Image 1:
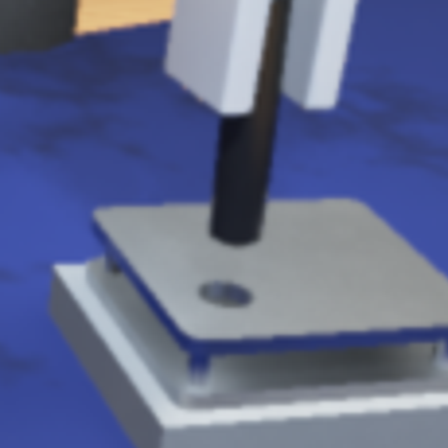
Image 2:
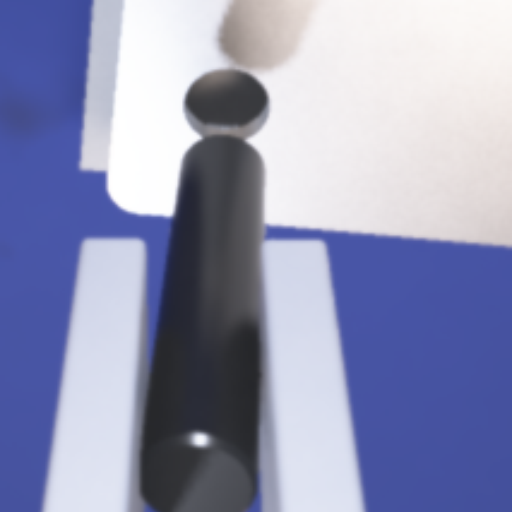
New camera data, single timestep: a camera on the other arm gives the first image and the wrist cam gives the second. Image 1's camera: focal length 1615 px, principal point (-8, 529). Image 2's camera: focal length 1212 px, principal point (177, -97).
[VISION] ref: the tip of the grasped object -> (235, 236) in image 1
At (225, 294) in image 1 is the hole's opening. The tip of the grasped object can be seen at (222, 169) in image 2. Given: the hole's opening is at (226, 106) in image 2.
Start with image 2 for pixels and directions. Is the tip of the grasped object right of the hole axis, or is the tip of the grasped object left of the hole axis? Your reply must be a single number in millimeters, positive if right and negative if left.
-0.7
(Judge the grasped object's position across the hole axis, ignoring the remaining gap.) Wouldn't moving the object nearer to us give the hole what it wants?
Yes
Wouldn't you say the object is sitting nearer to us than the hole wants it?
No
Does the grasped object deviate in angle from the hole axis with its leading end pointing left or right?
Right
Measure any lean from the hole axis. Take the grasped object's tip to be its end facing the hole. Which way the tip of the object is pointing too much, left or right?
It points too much to the right.
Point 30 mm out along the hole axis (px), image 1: (251, 147)
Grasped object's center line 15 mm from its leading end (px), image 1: (243, 161)
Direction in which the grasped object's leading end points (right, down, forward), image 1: [-0.02, 0.82, 0.58]
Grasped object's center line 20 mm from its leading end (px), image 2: (213, 279)
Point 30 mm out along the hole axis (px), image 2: (231, 257)
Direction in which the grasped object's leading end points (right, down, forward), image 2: [0.08, -0.37, 0.92]
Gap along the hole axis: 12.7 mm
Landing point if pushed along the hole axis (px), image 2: (221, 112)
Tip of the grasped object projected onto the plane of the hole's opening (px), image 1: (224, 296)
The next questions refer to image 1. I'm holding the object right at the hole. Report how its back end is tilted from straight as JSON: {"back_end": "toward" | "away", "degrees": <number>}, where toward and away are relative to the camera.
{"back_end": "toward", "degrees": 2}
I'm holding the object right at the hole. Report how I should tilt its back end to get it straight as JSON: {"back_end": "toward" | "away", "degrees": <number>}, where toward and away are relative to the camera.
{"back_end": "away", "degrees": 2}
